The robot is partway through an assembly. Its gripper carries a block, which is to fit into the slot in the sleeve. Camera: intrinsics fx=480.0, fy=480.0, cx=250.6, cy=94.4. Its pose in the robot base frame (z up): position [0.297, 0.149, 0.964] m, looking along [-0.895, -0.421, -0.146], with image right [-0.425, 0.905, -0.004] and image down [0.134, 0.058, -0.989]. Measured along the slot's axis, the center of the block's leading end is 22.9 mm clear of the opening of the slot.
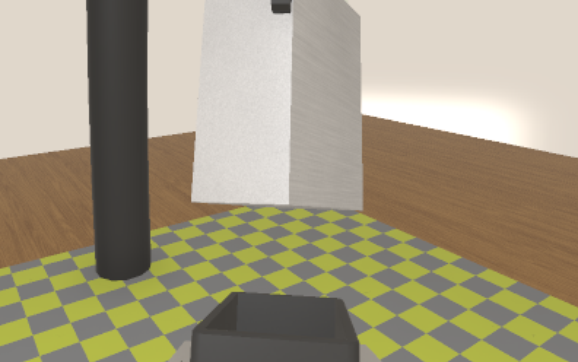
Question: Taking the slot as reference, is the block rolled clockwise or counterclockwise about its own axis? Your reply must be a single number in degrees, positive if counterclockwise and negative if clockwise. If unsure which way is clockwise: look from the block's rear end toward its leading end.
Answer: -26

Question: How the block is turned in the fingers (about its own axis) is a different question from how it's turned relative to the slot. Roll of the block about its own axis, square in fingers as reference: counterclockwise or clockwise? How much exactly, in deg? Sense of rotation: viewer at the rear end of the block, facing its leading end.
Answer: clockwise, 26°

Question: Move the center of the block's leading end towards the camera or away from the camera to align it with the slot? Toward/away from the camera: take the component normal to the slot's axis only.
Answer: towards

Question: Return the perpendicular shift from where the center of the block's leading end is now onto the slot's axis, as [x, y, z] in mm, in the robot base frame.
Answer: [4.7, 1.6, 2.0]

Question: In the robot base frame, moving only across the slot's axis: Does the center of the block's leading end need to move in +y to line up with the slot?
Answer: yes

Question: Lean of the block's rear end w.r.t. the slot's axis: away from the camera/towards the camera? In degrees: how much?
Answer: 0°

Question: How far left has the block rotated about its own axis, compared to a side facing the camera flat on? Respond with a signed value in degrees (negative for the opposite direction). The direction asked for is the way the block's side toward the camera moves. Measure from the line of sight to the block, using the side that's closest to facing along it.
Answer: 29

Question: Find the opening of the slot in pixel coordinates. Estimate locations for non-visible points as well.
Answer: (281, 311)

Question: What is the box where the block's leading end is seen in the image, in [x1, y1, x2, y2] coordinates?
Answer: [190, 202, 363, 210]

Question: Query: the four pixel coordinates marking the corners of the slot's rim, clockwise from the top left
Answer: (238, 292), (335, 299), (346, 339), (204, 328)

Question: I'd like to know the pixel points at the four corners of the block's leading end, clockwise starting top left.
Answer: (190, 202), (288, 205), (363, 210), (281, 207)

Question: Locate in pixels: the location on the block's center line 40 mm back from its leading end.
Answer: (288, 52)

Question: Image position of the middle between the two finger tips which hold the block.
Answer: (287, 50)

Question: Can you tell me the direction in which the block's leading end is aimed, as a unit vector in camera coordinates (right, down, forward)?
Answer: [-0.04, 0.97, -0.24]

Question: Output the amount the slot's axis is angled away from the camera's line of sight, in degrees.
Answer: 80°

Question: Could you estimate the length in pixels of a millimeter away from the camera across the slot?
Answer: 0.9

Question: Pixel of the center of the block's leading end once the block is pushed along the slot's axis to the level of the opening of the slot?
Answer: (282, 306)
